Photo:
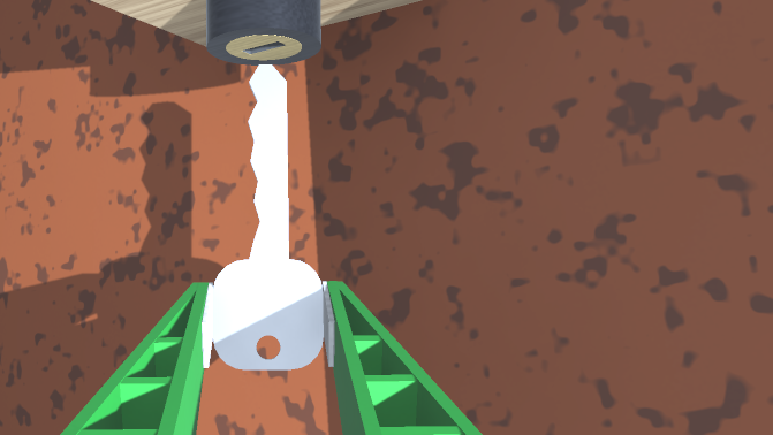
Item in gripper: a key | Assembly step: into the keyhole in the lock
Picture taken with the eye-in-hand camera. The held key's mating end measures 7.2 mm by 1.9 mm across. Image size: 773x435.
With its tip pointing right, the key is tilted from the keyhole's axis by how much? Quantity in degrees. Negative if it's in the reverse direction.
0
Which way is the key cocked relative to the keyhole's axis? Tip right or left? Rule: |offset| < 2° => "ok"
ok
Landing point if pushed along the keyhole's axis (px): (265, 48)
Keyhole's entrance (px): (263, 47)
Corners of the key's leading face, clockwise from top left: (259, 64), (271, 64), (271, 68), (259, 68)
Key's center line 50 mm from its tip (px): (268, 357)
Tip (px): (265, 66)
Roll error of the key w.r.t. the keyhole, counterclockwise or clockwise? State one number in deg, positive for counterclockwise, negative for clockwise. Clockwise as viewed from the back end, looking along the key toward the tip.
-36
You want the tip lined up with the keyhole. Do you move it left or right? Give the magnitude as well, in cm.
0.0 cm
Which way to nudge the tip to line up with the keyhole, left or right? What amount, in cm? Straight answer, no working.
0.0 cm
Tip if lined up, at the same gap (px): (264, 66)
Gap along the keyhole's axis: 0.3 cm
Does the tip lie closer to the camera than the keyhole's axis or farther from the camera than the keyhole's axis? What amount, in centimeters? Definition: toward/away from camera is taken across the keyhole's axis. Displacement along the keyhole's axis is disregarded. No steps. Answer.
0.0 cm
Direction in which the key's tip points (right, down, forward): [-0.01, -0.99, 0.12]
